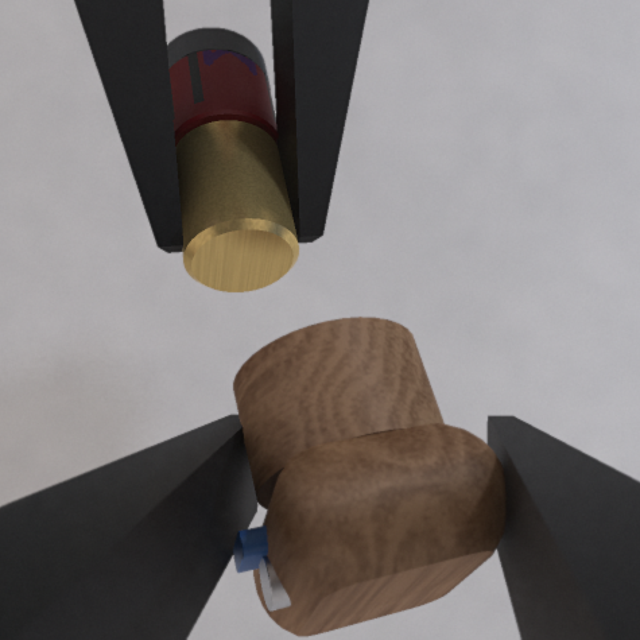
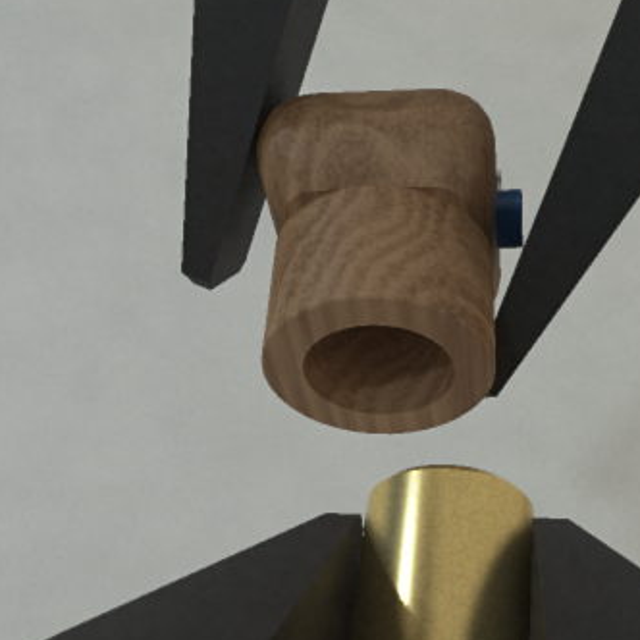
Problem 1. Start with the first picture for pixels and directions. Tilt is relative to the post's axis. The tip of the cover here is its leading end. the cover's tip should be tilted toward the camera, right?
no
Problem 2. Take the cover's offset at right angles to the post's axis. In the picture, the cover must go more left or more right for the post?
More left
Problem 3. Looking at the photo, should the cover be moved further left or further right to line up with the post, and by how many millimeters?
Further left, 10.9 mm
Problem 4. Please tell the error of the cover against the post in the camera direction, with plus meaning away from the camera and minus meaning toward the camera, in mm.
+6.0 mm
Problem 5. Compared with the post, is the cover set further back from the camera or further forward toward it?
Further back
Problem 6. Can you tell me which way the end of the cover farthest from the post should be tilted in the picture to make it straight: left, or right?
Left
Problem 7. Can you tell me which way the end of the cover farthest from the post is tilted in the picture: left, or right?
Right
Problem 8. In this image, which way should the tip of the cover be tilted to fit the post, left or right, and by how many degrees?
Right, 3.5 degrees
